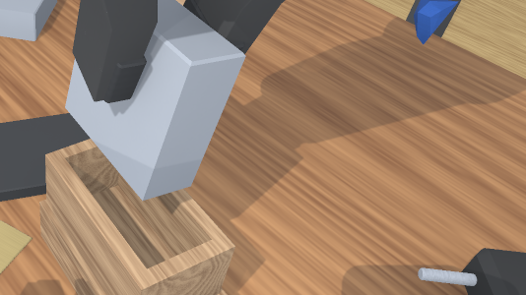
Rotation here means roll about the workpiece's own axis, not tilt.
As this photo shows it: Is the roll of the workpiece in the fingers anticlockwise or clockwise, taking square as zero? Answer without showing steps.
anticlockwise

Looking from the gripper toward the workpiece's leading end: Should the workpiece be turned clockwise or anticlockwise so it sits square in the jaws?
clockwise

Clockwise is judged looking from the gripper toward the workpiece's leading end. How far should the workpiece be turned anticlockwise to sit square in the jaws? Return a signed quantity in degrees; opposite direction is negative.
-8.0
